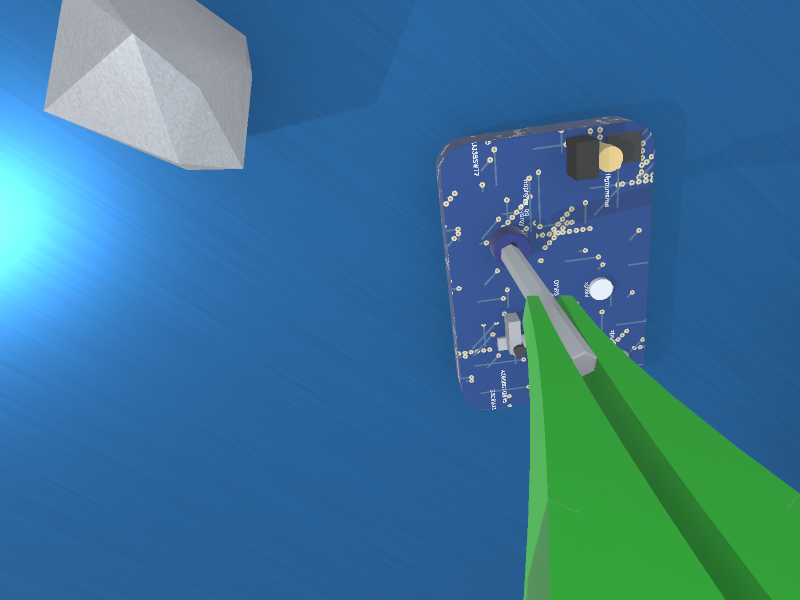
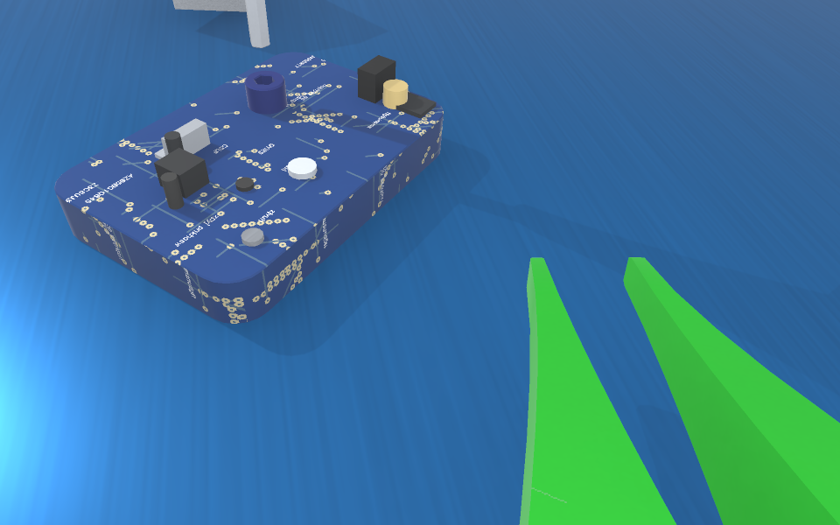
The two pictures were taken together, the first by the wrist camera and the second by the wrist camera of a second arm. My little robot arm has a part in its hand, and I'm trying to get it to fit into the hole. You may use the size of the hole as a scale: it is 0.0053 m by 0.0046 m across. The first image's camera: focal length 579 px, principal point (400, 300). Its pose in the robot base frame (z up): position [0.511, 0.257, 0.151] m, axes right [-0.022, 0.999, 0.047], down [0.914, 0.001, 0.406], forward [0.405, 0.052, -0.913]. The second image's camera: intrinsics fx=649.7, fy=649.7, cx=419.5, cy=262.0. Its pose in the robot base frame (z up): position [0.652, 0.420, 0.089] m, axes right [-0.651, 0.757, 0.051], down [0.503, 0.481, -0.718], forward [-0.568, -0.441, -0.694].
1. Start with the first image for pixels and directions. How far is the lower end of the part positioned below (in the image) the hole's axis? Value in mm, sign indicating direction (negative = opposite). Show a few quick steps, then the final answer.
Tip at (509, 253), hole at (513, 251)
Gap along the axis ≈ 7.6 mm
Pushed straight in, it lands at (503, 243)
Its miss has a component of 8.0 px toward the top of the picture
Scale that way ≈ 3.59 px/mm
Offset = 8.0 / 3.59 = 2.2 mm
Answer: -2.2
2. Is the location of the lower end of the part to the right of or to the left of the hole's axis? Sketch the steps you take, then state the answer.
Tip at (509, 253), hole at (513, 251)
Gap along the axis ≈ 7.6 mm
Pushed straight in, it lands at (503, 243)
Its miss has a component of 10.6 px left
Scale that way ≈ 3.74 px/mm
Offset = 10.6 / 3.74 = 2.8 mm
Answer: Left
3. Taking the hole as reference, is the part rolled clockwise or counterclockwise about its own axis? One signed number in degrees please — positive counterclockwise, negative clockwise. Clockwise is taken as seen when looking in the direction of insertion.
-8
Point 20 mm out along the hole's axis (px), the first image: (532, 279)
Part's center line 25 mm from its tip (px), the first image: (535, 292)
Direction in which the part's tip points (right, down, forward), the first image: [-0.05, -0.41, 0.91]
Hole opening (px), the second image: (264, 79)
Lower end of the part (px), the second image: (260, 44)
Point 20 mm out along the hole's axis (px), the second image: (254, 0)
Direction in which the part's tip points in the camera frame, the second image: [-0.05, 0.72, 0.69]
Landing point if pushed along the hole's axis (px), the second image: (263, 72)
